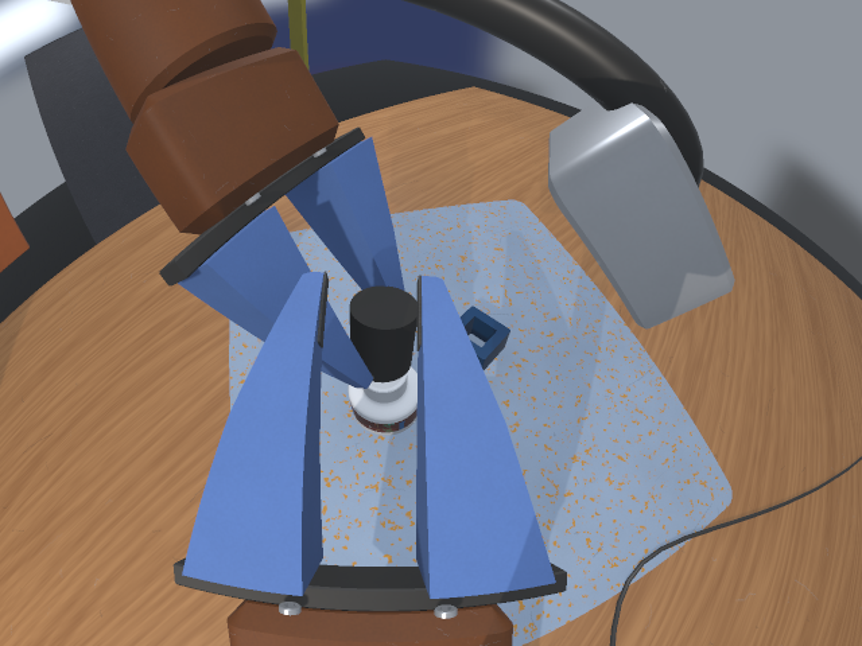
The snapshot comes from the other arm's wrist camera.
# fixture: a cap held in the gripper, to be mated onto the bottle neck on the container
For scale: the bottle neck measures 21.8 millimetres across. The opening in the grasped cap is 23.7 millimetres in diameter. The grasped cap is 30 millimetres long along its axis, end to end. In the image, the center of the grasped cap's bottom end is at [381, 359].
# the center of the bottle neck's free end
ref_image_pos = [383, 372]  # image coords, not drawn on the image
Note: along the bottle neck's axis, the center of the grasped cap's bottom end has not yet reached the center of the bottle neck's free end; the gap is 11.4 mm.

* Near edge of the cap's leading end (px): [383, 383]
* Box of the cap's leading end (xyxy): [351, 338, 411, 382]
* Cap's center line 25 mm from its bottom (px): [383, 315]
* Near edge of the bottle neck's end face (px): [385, 391]
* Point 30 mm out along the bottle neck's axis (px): [380, 331]
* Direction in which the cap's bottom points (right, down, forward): [-0.13, 0.75, 0.65]
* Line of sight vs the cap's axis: 43 degrees
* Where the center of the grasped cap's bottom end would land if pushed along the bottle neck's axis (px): [382, 373]
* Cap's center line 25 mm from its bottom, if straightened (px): [378, 322]
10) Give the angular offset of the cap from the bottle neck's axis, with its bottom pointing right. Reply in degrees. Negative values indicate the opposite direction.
-5
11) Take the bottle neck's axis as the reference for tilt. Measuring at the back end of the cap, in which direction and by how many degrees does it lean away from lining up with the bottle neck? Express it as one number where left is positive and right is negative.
-5°
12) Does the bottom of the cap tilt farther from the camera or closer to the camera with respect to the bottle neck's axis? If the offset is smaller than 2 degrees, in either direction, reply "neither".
Closer
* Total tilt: 10 degrees
